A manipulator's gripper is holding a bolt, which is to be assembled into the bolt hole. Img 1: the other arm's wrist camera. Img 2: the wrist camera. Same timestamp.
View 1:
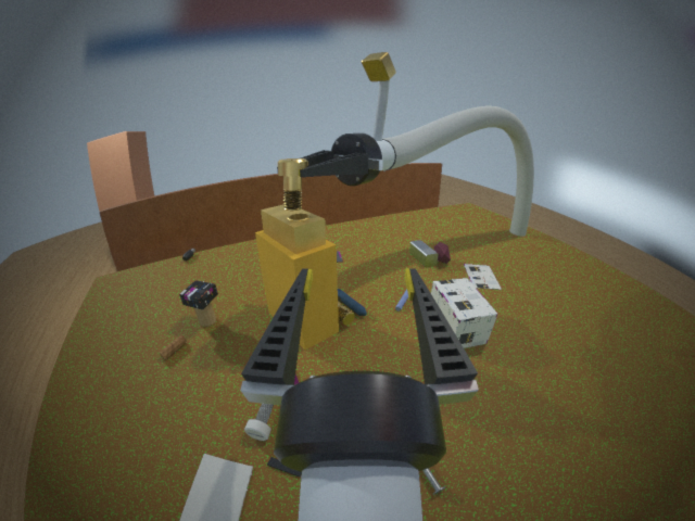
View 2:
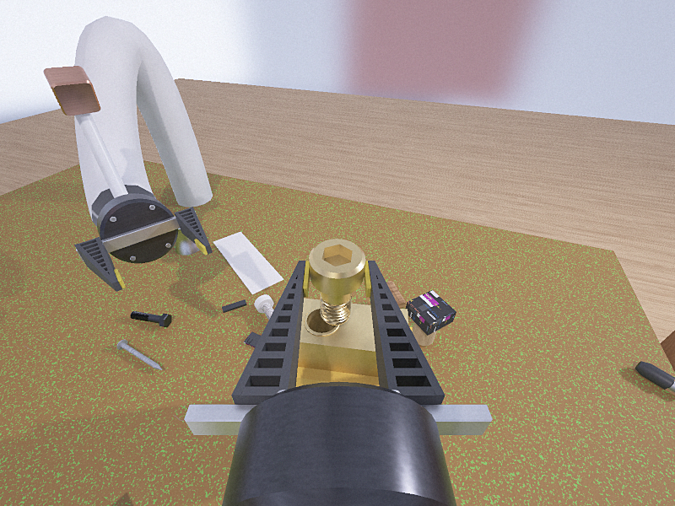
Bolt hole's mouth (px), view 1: (298, 216)
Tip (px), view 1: (293, 208)
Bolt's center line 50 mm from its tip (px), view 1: (292, 162)
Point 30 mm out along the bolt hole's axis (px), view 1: (297, 188)
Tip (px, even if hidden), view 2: (335, 313)
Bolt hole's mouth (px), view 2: (322, 320)
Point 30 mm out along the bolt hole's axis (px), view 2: (321, 288)
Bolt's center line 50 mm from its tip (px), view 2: (337, 259)
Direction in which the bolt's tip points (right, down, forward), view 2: [-0.02, 0.73, 0.68]
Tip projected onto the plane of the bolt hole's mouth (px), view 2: (335, 320)
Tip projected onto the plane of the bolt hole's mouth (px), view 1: (293, 214)
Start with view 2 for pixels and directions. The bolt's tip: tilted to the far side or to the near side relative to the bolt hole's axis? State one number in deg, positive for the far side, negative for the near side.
+4
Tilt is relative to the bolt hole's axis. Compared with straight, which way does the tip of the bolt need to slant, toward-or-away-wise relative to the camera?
Toward the camera
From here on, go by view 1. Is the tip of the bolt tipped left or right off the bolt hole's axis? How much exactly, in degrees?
Left, 3°
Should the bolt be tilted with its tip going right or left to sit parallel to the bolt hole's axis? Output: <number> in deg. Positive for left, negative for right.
-3
